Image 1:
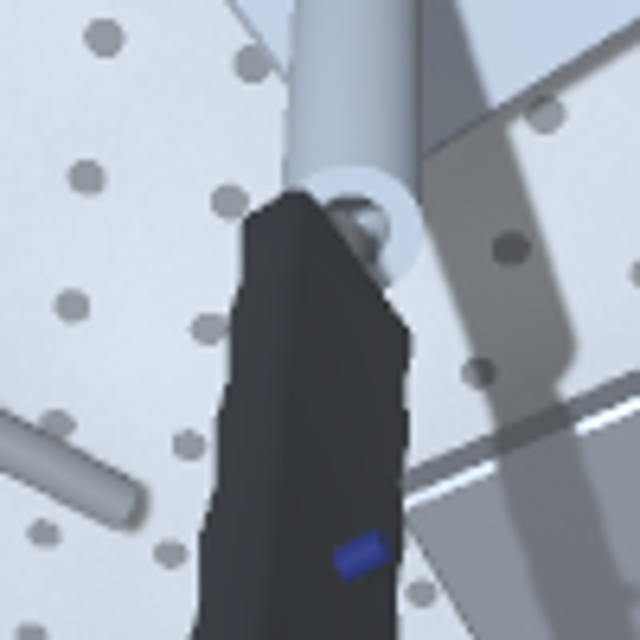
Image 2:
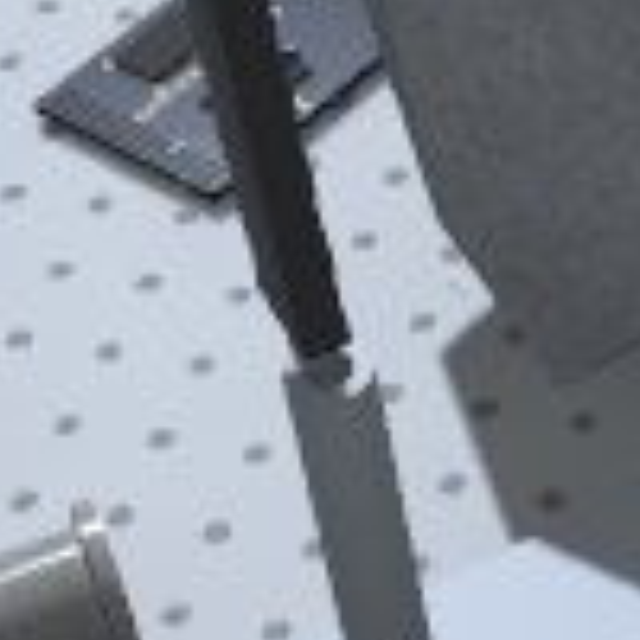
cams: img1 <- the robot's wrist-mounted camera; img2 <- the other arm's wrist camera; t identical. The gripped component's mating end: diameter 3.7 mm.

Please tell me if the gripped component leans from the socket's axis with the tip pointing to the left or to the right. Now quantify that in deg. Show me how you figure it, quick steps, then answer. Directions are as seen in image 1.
Tip at (332, 241)
30 mm back along its center line: (303, 584)
If it were straight, that would be at (318, 584)
The difference has a component of 15.2 px to the left
At about 22.21 px/mm, that's 15.2 / 22.21 = 0.7 mm
Its tail end leans asin(0.7 / 30) = 1° that way, so its tip points to the right
So: right, 1°
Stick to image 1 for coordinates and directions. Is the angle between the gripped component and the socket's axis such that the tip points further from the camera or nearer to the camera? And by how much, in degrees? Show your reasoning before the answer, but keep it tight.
If it were straight, the gripped component would be seen about 29° from end-on
It's seen about 29° from end-on
Its tail end leans 29 - 29 = 0°
So: 0°
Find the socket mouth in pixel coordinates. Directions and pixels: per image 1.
(350, 232)
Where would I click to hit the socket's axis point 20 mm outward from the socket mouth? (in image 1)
(344, 446)
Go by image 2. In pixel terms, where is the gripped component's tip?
(314, 352)
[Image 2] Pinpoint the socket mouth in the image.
(328, 369)
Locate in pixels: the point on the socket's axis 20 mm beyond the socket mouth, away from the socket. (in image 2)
(289, 191)
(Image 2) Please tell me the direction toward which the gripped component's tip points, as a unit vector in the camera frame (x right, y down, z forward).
[0.09, 0.78, 0.62]
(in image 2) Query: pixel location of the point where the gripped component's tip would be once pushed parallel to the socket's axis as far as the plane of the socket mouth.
(317, 365)
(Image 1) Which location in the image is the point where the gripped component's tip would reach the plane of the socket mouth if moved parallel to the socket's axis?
(332, 225)
